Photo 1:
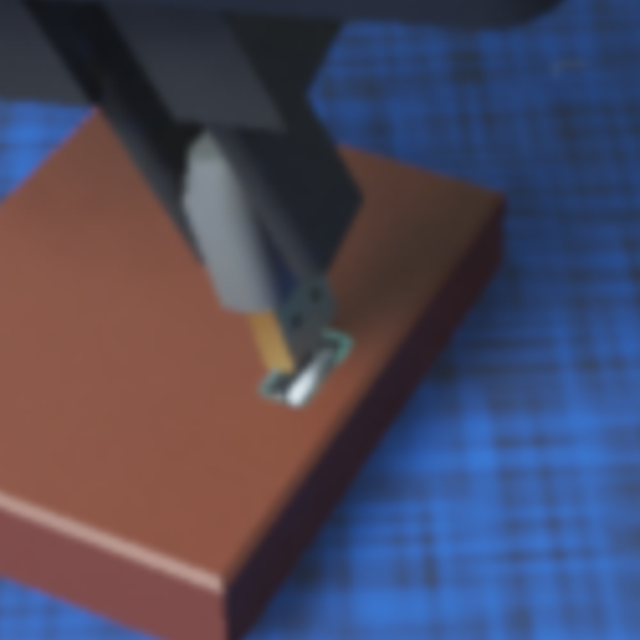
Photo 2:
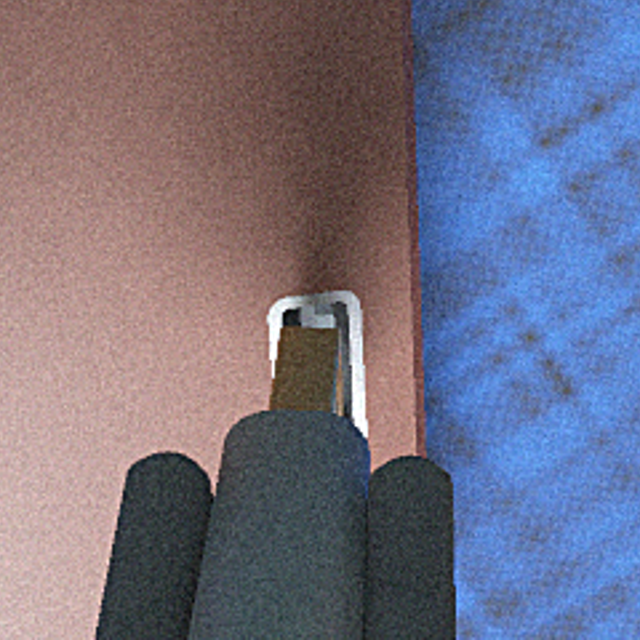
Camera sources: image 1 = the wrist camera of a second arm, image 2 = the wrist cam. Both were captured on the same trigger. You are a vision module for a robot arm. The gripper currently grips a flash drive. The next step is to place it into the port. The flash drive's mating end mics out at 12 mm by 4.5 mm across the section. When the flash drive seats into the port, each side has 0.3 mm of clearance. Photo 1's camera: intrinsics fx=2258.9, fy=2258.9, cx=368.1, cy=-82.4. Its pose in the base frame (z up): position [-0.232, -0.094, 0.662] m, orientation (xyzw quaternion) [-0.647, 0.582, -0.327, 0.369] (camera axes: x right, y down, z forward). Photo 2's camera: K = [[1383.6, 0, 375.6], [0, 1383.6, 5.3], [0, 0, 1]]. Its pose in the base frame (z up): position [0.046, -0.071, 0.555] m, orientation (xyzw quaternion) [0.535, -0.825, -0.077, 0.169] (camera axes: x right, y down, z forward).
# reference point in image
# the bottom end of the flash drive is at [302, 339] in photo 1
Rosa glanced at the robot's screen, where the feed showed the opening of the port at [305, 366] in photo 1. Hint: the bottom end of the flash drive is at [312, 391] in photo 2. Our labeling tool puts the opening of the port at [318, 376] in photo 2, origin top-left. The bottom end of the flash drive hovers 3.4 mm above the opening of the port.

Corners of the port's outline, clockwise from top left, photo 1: [310, 330], [346, 342], [300, 403], [264, 391]
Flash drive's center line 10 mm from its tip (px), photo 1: [282, 279]
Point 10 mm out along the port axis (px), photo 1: [304, 306]
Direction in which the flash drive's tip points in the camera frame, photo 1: [0.25, 0.84, 0.48]
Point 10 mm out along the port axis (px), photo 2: [340, 455]
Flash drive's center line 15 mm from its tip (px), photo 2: [296, 544]
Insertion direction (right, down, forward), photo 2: [-0.20, -0.31, 0.93]
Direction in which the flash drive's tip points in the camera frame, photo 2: [0.03, -0.41, 0.91]
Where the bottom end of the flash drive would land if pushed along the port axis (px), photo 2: [305, 366]
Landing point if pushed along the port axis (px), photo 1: [303, 359]
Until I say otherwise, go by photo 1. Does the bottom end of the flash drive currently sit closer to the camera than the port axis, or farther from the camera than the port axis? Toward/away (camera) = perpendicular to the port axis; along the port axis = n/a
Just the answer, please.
Farther
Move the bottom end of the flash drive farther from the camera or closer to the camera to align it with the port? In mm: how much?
1.4 mm closer
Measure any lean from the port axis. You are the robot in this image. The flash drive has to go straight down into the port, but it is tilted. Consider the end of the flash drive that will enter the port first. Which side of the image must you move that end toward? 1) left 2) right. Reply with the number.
1
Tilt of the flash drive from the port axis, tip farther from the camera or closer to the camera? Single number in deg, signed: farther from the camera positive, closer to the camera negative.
-1.6
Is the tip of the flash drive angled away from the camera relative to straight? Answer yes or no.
no
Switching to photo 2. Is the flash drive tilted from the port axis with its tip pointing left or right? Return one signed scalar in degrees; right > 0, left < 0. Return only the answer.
13.8
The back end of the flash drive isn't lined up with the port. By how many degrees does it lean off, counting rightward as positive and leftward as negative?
-13.8°
